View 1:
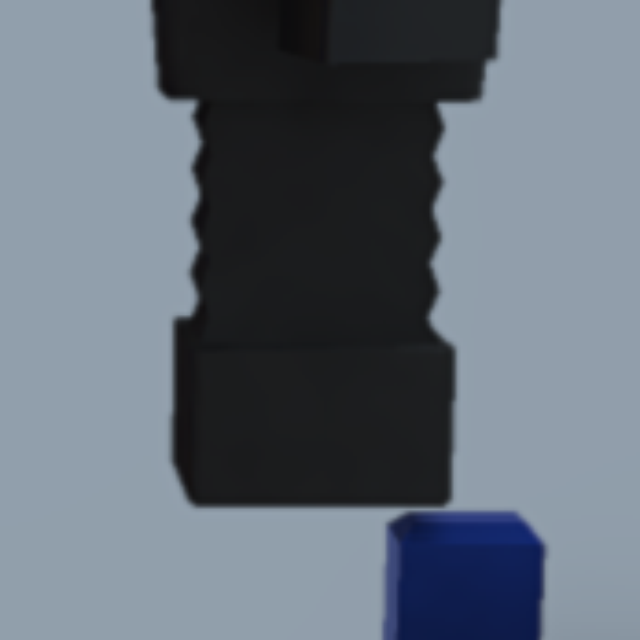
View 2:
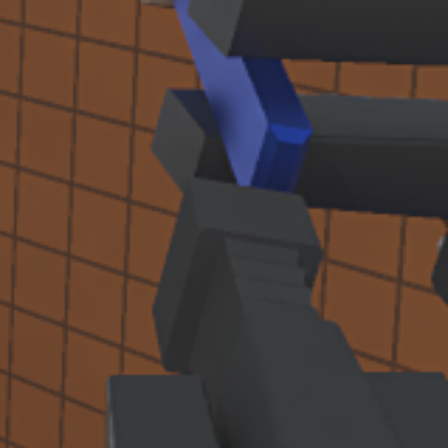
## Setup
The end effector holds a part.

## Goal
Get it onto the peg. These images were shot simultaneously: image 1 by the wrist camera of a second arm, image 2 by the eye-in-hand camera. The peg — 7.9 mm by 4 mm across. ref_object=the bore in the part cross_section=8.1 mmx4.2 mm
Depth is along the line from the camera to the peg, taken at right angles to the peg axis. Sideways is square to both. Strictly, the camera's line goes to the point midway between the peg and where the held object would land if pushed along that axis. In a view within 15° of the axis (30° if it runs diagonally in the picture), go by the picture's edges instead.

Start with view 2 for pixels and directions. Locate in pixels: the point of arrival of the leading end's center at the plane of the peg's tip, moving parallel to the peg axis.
(224, 249)
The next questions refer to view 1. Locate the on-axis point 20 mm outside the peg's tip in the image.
(480, 153)
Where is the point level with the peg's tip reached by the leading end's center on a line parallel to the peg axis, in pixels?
(306, 501)
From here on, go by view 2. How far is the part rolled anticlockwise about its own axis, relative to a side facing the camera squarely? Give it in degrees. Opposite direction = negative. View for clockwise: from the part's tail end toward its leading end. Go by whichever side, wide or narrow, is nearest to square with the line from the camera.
-27
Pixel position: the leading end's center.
(226, 255)
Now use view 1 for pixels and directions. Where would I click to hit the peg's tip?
(465, 516)
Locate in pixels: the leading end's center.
(306, 484)
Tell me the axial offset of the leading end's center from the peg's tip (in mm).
1 mm
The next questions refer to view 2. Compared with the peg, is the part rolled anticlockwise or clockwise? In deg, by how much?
anticlockwise, 1 deg
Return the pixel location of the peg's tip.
(280, 172)
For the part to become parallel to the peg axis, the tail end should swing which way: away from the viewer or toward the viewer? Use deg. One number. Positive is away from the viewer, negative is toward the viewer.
1
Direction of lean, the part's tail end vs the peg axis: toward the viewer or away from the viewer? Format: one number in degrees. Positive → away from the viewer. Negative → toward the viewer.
-1
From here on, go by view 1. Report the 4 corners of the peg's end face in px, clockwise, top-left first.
(408, 511), (515, 511), (524, 521), (415, 521)
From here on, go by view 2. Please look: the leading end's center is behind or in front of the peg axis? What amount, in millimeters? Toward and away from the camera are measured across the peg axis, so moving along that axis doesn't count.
behind, 6 mm
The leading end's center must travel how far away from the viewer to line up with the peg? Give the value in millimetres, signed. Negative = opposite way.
-6
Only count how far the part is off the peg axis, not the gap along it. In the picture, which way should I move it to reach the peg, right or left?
right
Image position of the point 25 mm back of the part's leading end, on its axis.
(275, 433)
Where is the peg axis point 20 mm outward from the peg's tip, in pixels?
(333, 303)
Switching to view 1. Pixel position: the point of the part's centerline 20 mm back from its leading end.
(315, 126)
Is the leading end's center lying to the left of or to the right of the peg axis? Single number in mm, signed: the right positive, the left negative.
-9
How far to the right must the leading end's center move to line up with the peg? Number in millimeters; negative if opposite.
9
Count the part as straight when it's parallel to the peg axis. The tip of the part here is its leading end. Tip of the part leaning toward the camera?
Yes
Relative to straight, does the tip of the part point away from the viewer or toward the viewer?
toward
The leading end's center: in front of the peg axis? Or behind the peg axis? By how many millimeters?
behind, 1 mm
